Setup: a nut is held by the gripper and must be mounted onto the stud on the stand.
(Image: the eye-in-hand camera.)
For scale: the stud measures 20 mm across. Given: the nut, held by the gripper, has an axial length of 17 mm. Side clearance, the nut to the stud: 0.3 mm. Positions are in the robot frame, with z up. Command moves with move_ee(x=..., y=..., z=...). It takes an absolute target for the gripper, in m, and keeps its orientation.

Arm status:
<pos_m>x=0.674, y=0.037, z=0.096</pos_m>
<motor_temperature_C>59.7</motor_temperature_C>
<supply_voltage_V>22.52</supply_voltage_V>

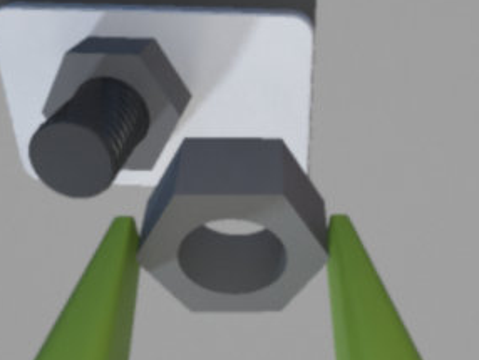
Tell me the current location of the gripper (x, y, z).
x=0.674, y=0.037, z=0.096

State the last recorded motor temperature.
59.7 C
